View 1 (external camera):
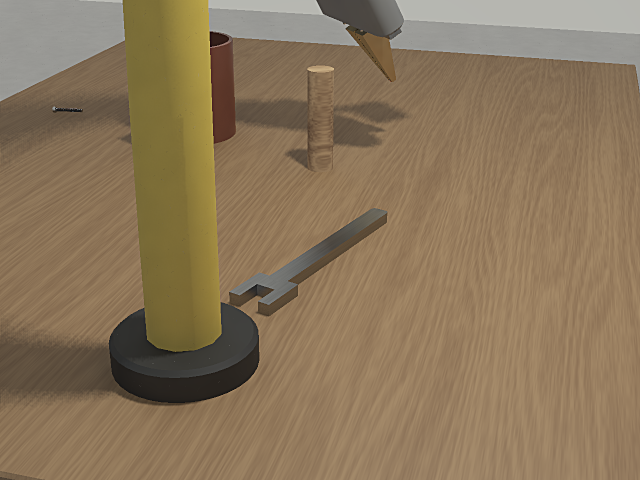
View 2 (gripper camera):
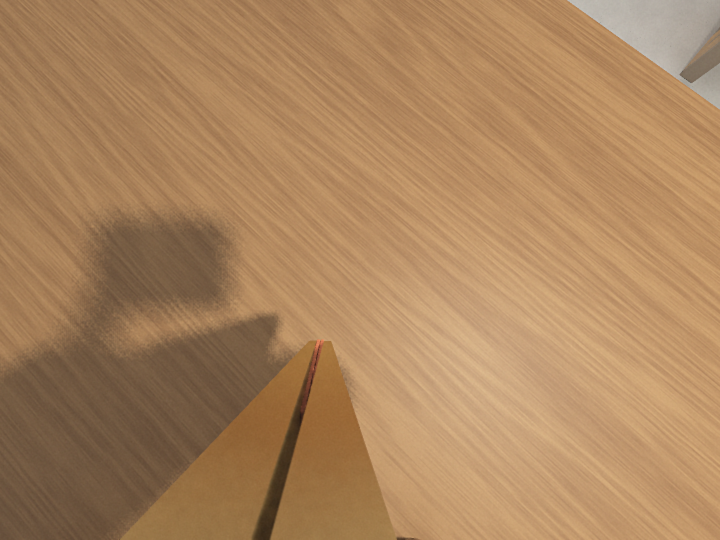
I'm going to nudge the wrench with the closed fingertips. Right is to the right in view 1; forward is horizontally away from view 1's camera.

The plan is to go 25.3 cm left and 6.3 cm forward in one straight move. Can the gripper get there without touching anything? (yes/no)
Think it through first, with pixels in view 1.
Path of the gripper's tip: (392, 80) to (148, 63)
Height above the table: 6.3 cm to 6.3 cm
After 13.3 cm, a finger hits the mug at (231, 38).
Answer: no
